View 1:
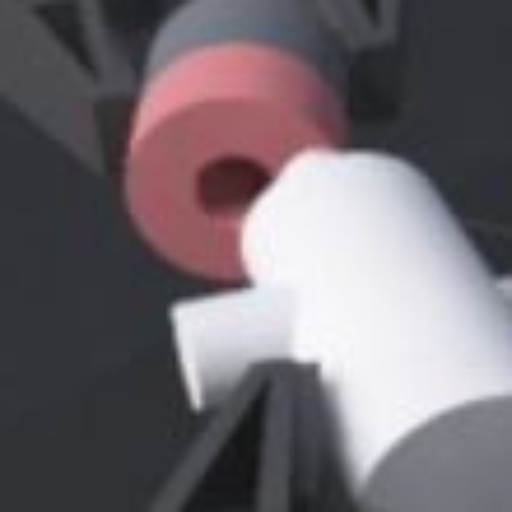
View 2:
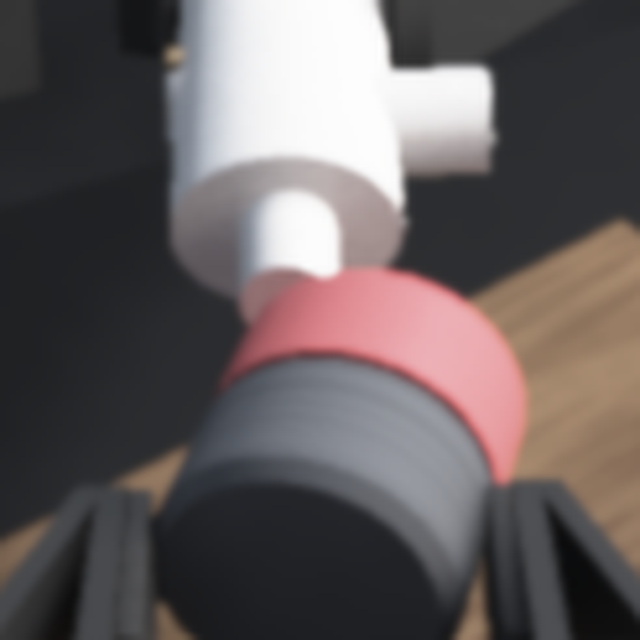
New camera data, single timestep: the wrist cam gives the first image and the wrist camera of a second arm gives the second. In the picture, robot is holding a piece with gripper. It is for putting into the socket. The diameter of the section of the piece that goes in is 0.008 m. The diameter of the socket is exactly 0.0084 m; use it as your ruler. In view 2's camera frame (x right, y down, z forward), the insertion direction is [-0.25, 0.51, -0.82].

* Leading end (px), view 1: (316, 184)
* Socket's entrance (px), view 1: (235, 191)
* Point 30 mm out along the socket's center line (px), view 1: (215, 382)
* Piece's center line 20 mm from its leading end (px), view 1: (373, 286)
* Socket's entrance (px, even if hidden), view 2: (380, 393)
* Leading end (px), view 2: (288, 302)
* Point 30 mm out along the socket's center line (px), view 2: (458, 196)
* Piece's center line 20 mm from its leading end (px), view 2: (284, 157)
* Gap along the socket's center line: 5.1 mm
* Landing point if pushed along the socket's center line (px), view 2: (270, 338)
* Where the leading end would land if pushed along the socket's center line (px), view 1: (318, 156)

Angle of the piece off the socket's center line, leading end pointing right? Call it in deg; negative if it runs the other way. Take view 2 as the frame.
17

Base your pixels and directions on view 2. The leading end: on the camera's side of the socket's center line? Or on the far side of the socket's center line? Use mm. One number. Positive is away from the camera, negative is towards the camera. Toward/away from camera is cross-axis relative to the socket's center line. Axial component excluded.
-0.5

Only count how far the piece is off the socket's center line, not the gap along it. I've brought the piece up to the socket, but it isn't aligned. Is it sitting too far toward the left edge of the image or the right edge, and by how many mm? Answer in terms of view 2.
The left edge, 9.4 mm

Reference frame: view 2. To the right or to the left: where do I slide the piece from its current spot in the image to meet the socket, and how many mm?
To the right, 9.4 mm

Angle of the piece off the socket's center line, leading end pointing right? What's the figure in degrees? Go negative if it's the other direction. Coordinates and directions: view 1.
-15

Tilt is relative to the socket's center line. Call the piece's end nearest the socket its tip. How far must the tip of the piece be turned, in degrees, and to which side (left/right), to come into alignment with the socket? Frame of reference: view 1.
15 degrees, right

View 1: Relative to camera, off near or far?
Near

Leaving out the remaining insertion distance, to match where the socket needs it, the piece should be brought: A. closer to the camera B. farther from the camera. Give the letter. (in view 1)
B
